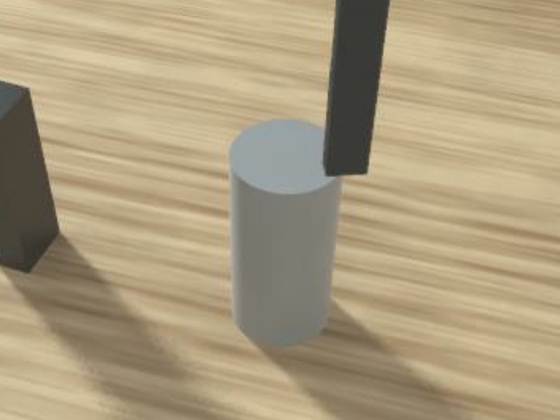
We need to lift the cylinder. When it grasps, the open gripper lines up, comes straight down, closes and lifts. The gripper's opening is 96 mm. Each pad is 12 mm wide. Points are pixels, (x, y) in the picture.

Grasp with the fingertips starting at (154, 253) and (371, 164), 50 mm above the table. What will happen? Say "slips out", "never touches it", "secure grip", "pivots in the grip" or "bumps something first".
secure grip
